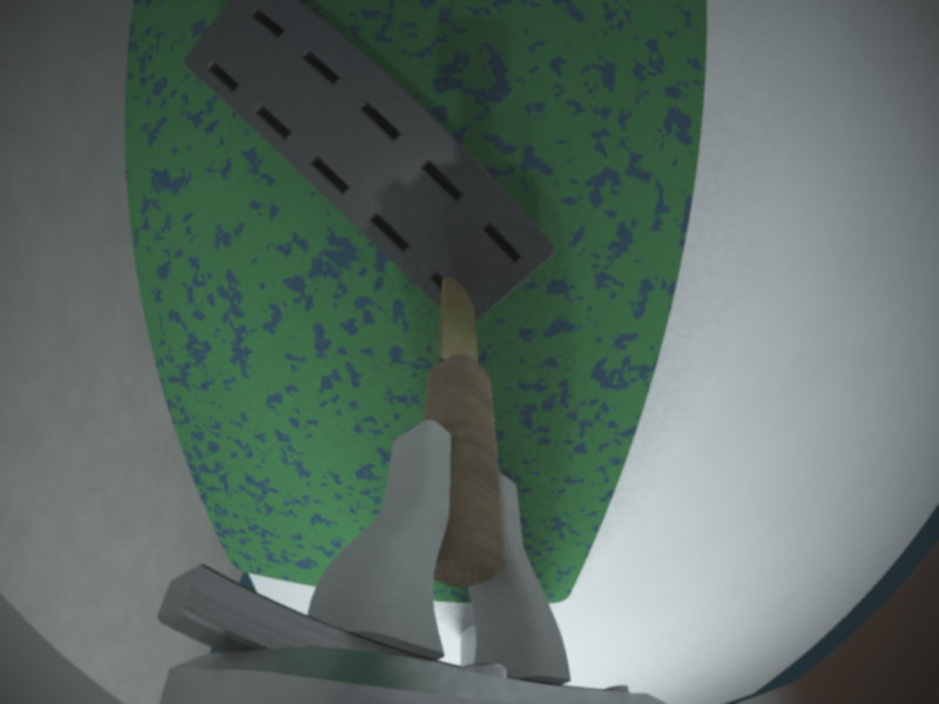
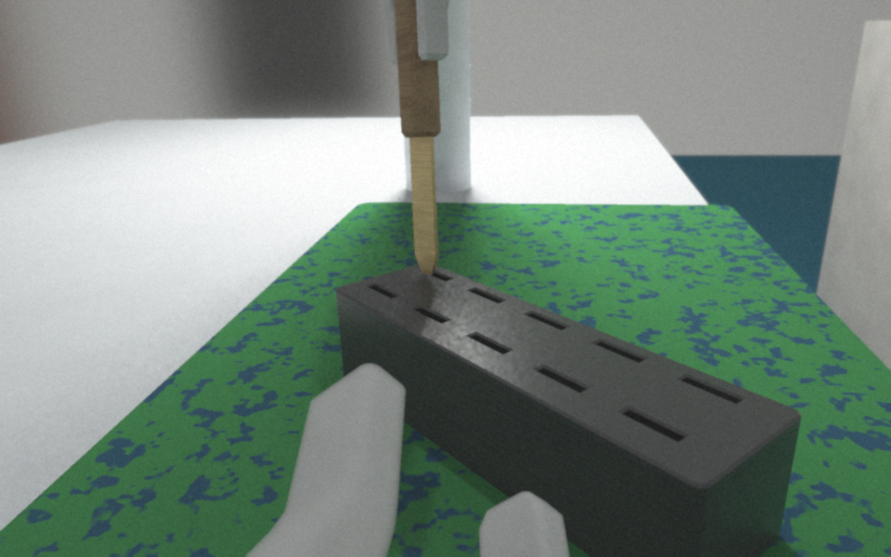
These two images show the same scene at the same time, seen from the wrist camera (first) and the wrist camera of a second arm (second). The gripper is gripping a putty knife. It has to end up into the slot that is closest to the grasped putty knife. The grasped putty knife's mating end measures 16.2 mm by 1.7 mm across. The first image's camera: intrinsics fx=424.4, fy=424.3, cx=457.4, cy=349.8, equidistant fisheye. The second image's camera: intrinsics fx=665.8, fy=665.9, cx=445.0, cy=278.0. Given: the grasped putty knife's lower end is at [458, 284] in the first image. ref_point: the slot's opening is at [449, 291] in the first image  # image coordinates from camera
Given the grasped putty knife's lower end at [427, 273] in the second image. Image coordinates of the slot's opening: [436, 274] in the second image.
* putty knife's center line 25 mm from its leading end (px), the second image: [424, 217]
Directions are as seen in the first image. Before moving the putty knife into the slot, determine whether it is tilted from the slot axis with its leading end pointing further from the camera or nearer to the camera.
nearer
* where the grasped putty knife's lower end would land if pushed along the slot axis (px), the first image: [458, 283]
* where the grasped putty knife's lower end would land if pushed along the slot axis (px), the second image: [427, 277]
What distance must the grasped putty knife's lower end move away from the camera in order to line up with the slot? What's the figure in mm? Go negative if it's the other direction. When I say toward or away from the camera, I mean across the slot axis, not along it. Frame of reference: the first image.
+3.8
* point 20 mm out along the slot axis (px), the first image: [447, 308]
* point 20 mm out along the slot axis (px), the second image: [434, 231]
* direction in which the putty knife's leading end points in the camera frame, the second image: [0.04, 0.98, 0.21]
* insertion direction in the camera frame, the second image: [0.03, 0.94, 0.35]
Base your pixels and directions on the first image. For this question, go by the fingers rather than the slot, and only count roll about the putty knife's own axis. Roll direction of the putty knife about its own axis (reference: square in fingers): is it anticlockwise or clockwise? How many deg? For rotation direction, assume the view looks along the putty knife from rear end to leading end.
0 degrees
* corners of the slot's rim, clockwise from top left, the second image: [420, 270], [427, 268], [452, 278], [445, 280]
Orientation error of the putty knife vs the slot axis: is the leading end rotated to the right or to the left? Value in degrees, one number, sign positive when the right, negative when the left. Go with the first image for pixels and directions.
-2
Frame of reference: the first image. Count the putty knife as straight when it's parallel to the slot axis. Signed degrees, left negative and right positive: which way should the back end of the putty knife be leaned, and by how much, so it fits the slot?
-2°
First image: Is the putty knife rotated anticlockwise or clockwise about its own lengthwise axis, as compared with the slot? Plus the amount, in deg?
clockwise, 3 degrees
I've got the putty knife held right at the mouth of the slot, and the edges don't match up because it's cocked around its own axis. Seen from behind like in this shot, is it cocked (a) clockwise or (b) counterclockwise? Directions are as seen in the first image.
a
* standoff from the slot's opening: 1.5 mm
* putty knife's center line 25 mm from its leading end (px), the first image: [458, 315]
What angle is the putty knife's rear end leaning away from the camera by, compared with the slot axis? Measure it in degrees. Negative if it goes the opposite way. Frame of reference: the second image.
+9
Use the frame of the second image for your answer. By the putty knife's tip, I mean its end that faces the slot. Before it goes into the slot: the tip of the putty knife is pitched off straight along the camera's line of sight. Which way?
Toward the lens
